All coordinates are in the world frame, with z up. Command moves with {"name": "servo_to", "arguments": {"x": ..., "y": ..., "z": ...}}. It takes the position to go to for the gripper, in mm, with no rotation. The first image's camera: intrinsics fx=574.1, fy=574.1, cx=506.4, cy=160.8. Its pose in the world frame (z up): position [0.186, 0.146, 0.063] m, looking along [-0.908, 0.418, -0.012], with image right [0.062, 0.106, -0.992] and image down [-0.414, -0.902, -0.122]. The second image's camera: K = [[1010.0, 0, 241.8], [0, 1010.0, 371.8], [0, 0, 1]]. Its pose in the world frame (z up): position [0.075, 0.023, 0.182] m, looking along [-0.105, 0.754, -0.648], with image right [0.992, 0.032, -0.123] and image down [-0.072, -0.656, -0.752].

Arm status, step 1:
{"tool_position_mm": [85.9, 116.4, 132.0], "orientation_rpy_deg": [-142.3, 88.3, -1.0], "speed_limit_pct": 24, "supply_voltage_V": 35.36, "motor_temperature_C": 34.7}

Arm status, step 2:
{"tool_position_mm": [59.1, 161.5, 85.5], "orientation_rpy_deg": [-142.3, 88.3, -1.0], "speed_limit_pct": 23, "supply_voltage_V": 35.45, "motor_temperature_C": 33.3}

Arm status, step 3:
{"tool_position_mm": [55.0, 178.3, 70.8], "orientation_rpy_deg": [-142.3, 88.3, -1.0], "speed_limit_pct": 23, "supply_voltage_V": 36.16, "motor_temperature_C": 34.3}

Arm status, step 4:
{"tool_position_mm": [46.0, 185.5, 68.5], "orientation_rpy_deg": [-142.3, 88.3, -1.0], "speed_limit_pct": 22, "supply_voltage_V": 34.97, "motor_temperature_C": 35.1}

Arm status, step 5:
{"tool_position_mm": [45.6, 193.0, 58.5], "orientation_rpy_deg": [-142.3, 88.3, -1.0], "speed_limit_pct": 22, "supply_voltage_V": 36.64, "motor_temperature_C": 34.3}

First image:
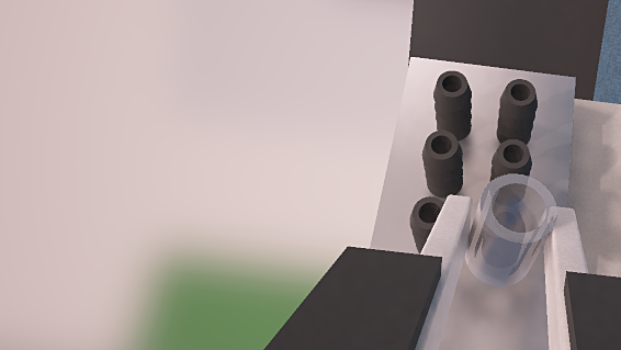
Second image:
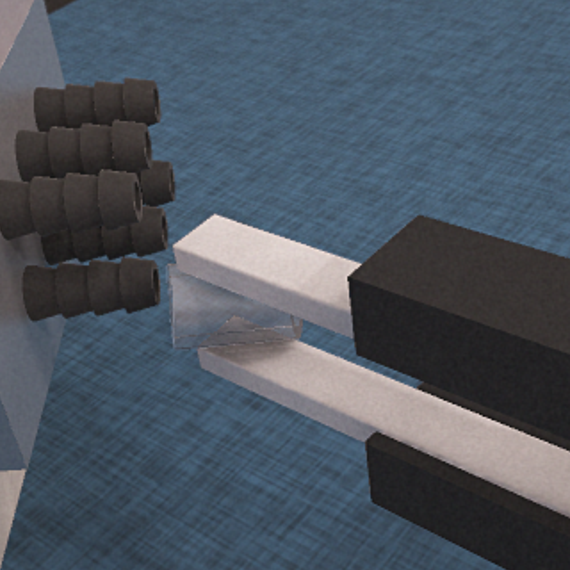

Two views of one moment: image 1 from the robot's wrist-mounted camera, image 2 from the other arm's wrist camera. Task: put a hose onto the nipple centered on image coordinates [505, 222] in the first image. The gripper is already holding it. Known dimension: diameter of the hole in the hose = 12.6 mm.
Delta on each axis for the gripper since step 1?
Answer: [-40.3, 76.6, -73.5]
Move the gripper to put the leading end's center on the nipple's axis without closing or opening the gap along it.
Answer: {"name": "servo_to", "arguments": {"x": 45.6, "y": 203.6, "z": 57.4}}
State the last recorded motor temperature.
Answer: 34.3 C
